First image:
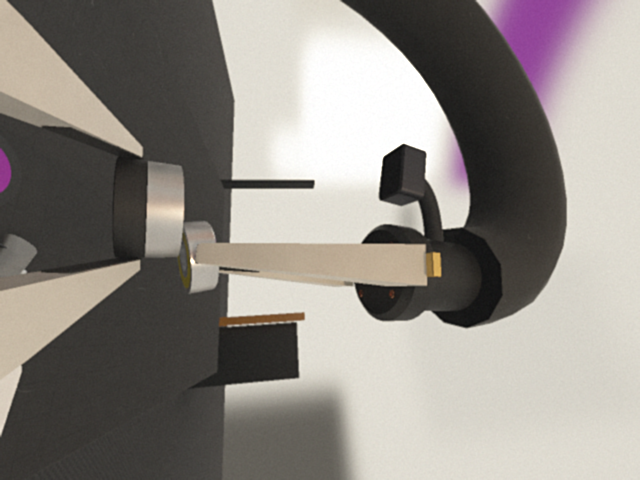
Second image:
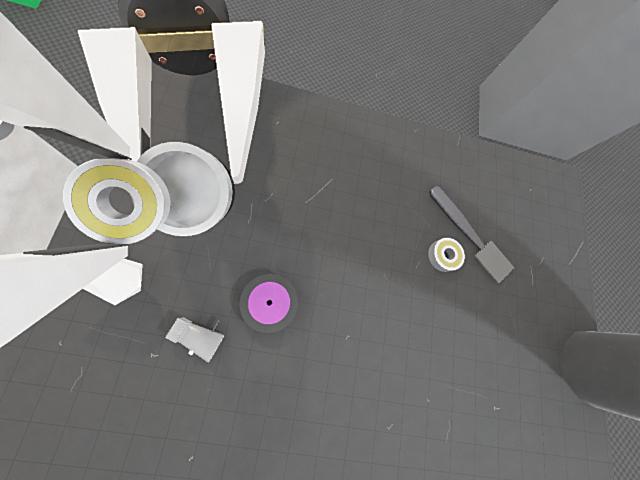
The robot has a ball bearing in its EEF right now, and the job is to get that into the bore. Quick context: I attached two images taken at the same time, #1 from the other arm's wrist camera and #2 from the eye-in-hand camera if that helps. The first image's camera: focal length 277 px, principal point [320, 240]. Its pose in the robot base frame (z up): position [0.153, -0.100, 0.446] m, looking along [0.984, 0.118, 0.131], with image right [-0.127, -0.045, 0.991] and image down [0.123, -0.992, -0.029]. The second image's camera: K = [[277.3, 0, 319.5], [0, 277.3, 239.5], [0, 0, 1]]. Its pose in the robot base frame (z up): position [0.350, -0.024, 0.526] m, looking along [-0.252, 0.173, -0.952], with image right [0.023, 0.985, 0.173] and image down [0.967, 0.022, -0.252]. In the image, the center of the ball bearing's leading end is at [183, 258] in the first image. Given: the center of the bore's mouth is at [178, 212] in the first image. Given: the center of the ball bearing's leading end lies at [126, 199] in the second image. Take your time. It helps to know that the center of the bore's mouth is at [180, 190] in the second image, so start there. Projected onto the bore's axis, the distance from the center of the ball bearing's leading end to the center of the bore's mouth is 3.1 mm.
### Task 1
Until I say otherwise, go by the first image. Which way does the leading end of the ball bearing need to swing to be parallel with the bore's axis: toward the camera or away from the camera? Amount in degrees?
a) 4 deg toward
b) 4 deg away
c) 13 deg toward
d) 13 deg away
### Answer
b

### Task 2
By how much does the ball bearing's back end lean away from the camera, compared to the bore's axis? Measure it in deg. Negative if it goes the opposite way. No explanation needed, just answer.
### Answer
+4

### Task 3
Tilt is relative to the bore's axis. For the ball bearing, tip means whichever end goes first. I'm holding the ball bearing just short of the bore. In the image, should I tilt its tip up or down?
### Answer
Up

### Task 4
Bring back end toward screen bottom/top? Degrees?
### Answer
Toward screen bottom, 7°

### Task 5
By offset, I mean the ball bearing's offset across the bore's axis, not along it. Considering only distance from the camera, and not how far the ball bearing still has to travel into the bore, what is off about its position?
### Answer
It is too far from the camera

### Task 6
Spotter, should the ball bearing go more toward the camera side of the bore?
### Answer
Yes

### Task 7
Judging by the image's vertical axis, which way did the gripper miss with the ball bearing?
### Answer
Down

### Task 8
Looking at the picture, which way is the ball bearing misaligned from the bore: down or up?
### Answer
Down
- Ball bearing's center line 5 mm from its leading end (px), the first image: [193, 256]
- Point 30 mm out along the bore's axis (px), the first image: [239, 216]
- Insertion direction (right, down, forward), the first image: [-0.84, -0.03, -0.54]
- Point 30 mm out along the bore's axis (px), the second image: [154, 191]
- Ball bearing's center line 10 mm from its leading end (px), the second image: [117, 202]
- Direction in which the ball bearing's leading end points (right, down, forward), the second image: [-0.28, -0.24, 0.93]
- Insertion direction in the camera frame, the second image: [-0.17, -0.19, 0.97]
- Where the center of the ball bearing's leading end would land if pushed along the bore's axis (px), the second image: [129, 199]
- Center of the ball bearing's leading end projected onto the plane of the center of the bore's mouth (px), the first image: [176, 258]

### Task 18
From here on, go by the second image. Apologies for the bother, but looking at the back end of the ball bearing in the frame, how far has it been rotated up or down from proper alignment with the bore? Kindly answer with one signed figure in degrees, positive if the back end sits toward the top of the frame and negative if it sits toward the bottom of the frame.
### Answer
-4°

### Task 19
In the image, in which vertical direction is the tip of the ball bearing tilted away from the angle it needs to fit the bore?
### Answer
Up
